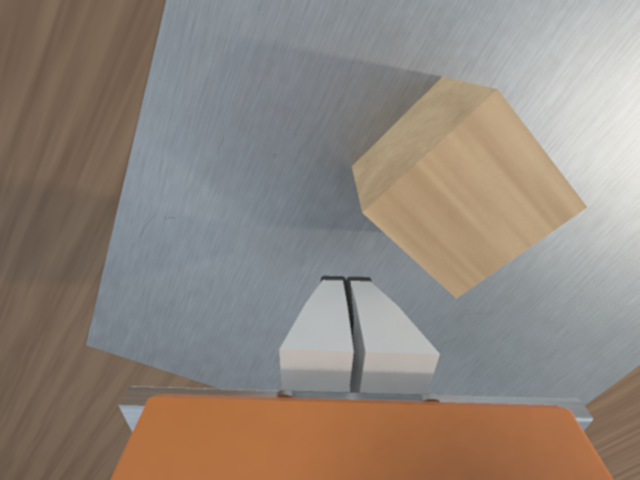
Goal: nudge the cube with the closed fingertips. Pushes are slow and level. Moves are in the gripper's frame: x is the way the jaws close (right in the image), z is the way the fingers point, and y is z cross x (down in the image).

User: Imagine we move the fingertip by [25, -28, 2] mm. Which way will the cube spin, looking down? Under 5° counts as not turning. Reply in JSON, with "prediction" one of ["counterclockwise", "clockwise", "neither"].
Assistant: {"prediction": "neither"}

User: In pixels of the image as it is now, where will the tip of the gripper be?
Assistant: [424, 226]

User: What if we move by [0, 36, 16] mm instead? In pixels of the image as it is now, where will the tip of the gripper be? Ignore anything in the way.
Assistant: [338, 326]

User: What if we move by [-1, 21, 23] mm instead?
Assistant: [336, 293]

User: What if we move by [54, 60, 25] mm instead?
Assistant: [436, 348]
